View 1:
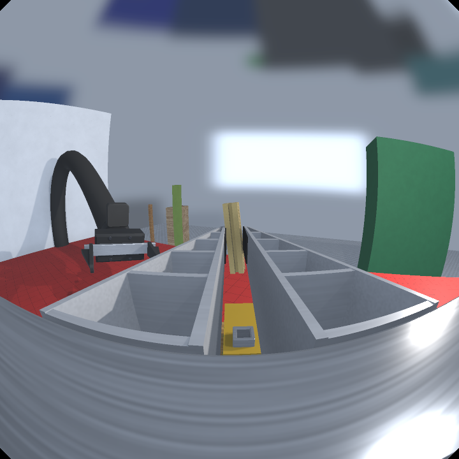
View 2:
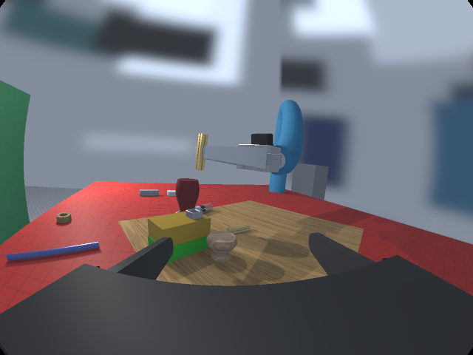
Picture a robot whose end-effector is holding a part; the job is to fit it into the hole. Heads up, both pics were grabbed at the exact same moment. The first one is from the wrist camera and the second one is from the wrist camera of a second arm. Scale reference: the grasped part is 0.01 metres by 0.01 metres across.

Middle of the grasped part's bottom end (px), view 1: (237, 271)
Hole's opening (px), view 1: (243, 332)
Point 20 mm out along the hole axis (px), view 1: (244, 315)
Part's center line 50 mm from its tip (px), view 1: (230, 203)
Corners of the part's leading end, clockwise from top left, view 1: (232, 268), (245, 268), (243, 273), (230, 273)
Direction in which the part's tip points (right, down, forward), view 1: [0.11, 0.98, 0.17]
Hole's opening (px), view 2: (194, 210)
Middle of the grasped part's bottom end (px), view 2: (199, 169)
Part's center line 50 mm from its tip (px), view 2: (203, 134)
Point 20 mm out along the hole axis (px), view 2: (194, 197)
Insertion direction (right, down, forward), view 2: [-0.08, 0.99, 0.11]
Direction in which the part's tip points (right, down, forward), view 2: [-0.14, 0.97, 0.20]
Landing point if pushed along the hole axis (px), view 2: (197, 211)
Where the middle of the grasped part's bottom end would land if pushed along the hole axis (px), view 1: (236, 333)
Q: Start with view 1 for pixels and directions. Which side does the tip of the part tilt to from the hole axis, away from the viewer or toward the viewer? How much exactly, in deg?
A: Toward, 2 deg
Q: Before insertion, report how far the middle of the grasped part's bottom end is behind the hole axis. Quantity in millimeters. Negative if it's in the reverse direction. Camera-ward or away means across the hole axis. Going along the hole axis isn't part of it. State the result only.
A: -1.0
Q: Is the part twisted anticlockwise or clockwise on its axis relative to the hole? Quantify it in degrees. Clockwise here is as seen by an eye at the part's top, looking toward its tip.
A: Hard to tell from this view: somewhere between 19 deg clockwise and 14 deg anticlockwise. A closer look or another angle would help.
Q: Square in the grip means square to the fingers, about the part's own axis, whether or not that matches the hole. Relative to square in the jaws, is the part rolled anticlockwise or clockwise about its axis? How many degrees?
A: Unclear from this view: probably between 34 deg clockwise and 1 deg clockwise. I'd look again from closer, or from another side.
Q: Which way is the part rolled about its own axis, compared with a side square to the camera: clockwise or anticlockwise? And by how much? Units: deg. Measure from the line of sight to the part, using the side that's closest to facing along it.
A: Hard to tell from this view: somewhere between 21 deg clockwise and 12 deg anticlockwise. A closer look or another angle would help.
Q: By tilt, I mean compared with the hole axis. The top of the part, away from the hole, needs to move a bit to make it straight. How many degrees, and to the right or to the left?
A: 6° to the right
